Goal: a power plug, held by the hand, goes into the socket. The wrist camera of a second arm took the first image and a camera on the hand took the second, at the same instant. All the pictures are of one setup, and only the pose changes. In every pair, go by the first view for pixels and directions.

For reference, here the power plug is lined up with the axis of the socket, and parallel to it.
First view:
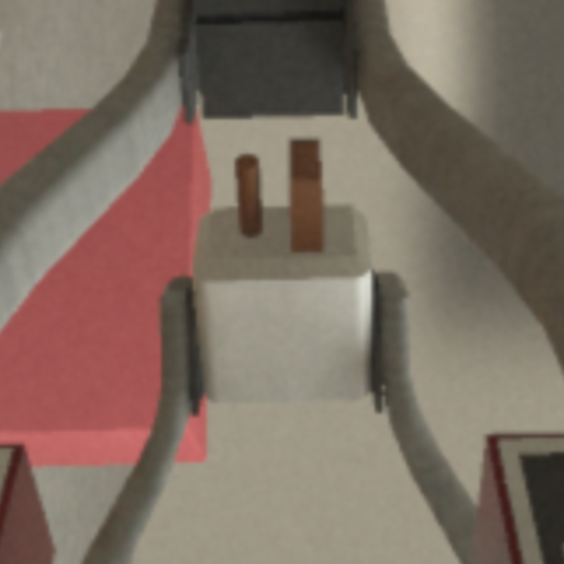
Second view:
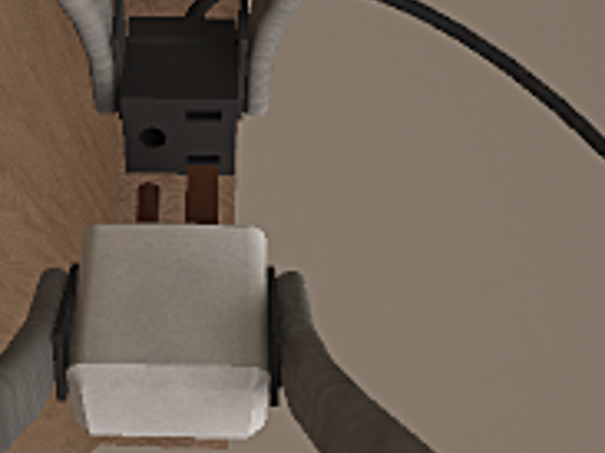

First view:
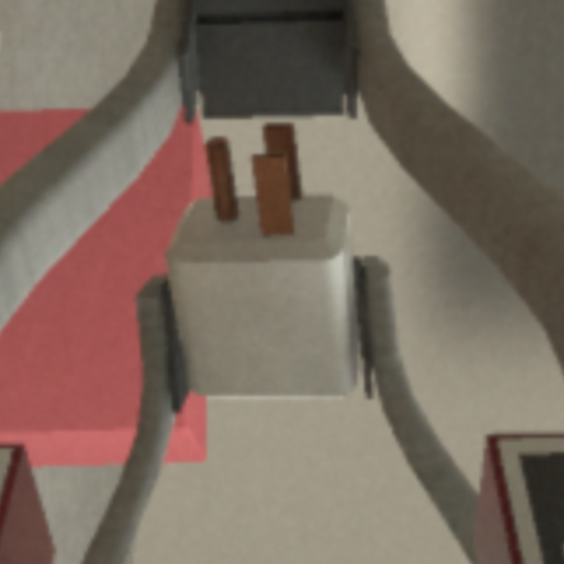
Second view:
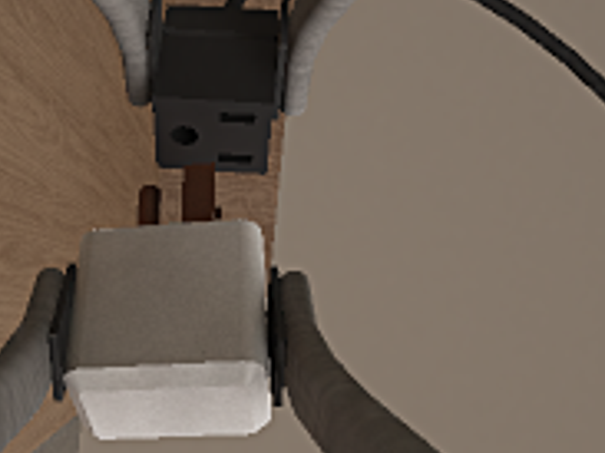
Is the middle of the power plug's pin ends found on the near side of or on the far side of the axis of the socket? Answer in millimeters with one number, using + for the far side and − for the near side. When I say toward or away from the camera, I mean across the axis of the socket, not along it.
2.7
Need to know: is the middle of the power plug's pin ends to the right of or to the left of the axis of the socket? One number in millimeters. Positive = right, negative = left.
-5.7
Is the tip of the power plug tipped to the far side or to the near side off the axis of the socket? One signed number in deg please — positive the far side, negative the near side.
6
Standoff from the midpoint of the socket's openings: 12.5 mm
